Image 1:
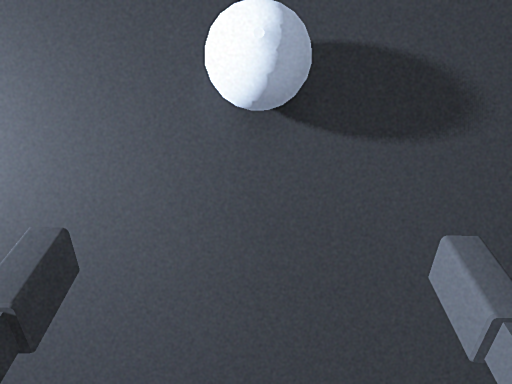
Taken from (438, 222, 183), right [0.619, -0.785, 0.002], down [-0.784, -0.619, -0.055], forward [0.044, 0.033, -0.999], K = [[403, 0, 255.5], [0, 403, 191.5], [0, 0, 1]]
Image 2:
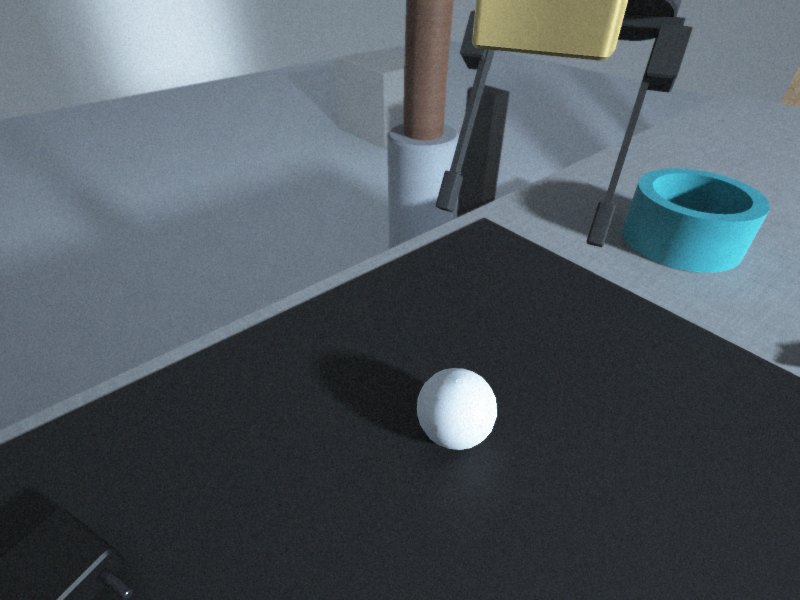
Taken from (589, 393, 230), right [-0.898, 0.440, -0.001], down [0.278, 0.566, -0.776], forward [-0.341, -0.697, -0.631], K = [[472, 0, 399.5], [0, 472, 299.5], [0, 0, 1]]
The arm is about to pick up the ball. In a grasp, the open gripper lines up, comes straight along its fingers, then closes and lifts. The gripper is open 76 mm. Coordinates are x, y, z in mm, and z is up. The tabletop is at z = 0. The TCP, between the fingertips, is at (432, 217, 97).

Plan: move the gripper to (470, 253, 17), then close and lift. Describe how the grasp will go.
A finger catches its edge, and pushes it aside.

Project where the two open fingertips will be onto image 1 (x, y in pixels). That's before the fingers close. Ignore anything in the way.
(152, 106) and (334, 109)

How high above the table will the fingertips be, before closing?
17 mm

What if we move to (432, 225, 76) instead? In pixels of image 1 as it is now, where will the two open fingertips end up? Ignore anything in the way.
(86, 223) and (373, 229)

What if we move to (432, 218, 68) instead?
(117, 238) and (385, 243)

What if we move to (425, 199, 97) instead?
(118, 328) and (480, 335)

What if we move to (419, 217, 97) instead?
(36, 298) and (396, 305)

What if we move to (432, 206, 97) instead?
(115, 282) and (475, 289)

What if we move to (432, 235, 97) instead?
(10, 197) and (366, 204)
